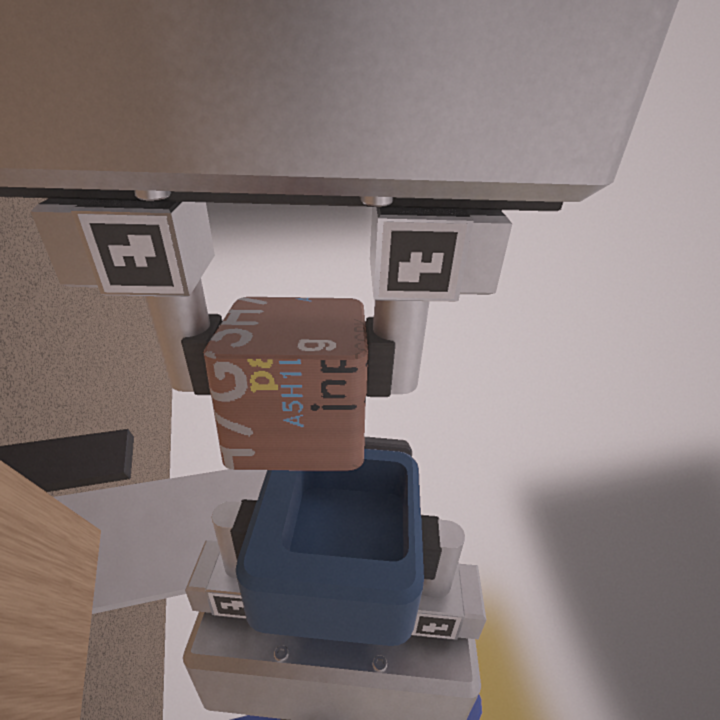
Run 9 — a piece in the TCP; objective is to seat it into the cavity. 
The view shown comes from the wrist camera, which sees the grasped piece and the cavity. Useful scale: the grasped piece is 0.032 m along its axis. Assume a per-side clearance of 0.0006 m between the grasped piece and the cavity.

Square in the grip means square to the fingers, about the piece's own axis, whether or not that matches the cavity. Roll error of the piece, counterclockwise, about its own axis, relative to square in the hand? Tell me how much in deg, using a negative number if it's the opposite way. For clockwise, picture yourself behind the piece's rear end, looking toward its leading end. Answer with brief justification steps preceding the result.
Across its leading end, its midline runs from x=237, y=427 to x=359, y=427
Square in the fingers, that would run from x=237, y=427 to x=359, y=427
So it's rolled about 0°
Answer: 0
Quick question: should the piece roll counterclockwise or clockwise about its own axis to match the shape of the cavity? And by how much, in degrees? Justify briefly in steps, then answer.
Across its leading end, its midline runs from x=237, y=427 to x=359, y=427
Matched to the cavity, that would run from x=239, y=423 to x=359, y=431
So it's rolled about 6° counterclockwise
Answer: clockwise, 6°
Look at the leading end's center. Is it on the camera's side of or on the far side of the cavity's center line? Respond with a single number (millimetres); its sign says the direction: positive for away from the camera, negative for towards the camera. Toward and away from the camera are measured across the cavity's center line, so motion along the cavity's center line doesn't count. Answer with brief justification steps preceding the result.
Leading end at x=298, y=427, cavity at x=349, y=502
Gap along the axis ≈ 27.8 mm
Pushed straight in, it lands at x=303, y=493
Its miss has a component of 10.8 px away from the camera
Scale that way ≈ 2.67 px/mm
Offset = 10.8 / 2.67 = 4.0 mm
Answer: 4.0
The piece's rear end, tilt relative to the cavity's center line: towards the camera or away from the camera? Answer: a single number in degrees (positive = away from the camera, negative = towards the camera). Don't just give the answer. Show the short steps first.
Leading end at x=298, y=427
30 mm back along its center line: x=293, y=328
If it were straight, that would be at x=293, y=334
The difference has a component of 6.4 px away from the camera
At about 2.15 px/mm, that's 6.4 / 2.15 = 3.0 mm
Its rear end leans asin(3.0 / 30) = 6° that way, so its leading end points towards the camera
Answer: 6
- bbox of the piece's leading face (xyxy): [222, 393, 361, 470]
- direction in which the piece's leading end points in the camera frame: [-0.03, 0.88, 0.48]
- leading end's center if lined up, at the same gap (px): x=351, y=436
